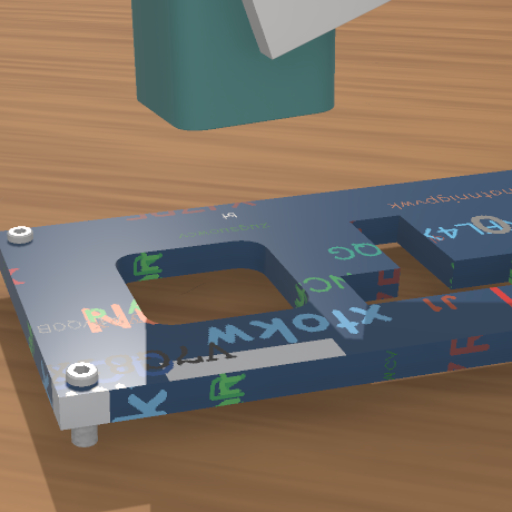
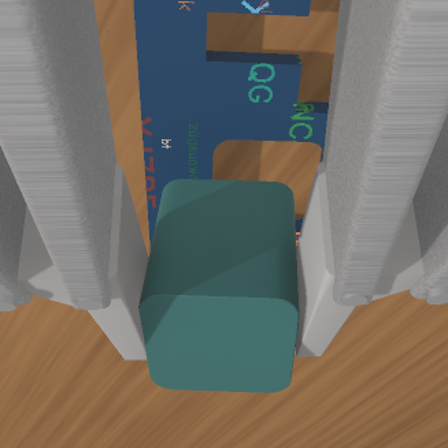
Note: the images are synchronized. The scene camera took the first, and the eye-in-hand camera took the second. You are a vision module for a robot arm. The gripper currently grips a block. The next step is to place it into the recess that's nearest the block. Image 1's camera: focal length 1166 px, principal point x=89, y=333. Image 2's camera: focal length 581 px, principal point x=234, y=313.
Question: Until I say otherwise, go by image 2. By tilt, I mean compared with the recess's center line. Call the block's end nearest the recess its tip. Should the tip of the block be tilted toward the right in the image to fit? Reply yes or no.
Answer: no

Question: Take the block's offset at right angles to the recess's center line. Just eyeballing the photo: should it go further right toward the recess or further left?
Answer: It should go further right.

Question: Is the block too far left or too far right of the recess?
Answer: left

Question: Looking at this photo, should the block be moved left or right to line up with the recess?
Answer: It should be moved right.

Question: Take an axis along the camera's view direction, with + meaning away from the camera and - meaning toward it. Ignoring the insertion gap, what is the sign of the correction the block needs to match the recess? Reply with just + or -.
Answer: +

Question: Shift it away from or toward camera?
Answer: Away

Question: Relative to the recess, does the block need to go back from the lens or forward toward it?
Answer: Back from the lens, 10.6 mm.

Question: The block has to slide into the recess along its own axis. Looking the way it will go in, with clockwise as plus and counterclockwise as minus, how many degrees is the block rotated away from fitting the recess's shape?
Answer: -2.8°

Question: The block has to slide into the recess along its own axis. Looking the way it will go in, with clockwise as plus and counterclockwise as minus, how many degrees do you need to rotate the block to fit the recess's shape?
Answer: +2.8°

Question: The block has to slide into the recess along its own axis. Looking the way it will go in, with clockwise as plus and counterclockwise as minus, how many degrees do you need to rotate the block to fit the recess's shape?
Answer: +2.8°
